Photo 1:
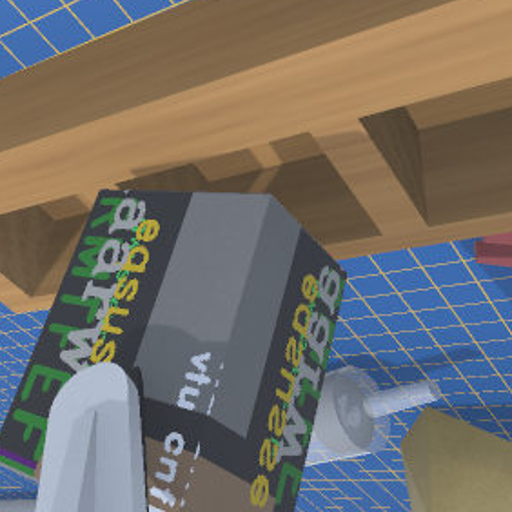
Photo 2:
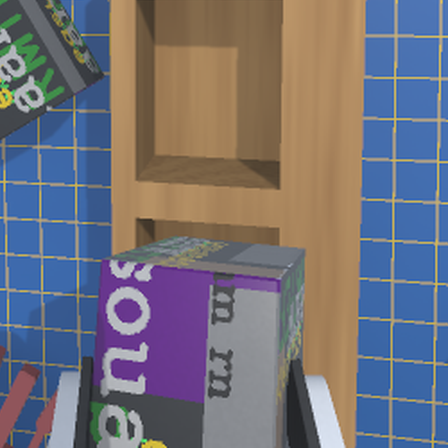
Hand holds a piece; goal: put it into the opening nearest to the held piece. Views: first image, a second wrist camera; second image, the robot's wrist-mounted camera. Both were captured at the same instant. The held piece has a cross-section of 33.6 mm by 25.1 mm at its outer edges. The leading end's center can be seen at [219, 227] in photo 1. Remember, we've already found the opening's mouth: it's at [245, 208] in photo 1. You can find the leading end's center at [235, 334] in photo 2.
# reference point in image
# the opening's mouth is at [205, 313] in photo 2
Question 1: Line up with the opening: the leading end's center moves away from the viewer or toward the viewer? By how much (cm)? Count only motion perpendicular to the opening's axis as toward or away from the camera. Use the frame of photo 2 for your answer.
0.2 cm away
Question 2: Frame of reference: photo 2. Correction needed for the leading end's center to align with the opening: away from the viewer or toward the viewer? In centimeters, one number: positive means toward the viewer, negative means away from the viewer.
-0.2
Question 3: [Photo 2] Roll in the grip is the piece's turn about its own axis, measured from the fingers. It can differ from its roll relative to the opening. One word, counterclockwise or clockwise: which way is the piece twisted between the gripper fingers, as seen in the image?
clockwise
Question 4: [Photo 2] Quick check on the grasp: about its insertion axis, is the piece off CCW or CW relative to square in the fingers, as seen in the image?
CW
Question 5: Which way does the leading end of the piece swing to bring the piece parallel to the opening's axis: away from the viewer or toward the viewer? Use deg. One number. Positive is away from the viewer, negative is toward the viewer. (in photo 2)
-14
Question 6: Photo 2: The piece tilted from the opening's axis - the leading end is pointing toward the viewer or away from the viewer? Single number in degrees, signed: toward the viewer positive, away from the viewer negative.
-14
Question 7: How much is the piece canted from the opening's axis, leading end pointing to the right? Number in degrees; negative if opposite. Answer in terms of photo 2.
+8
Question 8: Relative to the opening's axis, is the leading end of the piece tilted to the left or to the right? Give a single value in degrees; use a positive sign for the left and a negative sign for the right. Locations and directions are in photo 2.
-8
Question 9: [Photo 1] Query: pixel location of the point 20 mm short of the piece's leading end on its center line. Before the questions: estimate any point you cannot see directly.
[181, 346]
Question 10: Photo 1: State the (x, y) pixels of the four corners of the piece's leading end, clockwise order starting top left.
[100, 187], [271, 192], [348, 271], [181, 253]
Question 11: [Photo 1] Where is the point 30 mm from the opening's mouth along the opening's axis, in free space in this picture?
[228, 374]
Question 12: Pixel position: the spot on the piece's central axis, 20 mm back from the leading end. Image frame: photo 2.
[215, 358]
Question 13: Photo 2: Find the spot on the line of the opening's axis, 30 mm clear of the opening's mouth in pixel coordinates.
[184, 398]
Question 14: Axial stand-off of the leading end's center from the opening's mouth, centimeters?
0.8 cm
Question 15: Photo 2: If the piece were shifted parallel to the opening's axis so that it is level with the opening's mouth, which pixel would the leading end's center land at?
[238, 313]
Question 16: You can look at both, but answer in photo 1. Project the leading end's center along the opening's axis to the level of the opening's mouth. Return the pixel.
[224, 187]
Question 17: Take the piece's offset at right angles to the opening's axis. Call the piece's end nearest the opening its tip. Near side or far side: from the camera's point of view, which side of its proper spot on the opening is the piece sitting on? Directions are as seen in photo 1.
Near side
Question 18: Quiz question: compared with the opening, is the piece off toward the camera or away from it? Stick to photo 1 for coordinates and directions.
Toward it
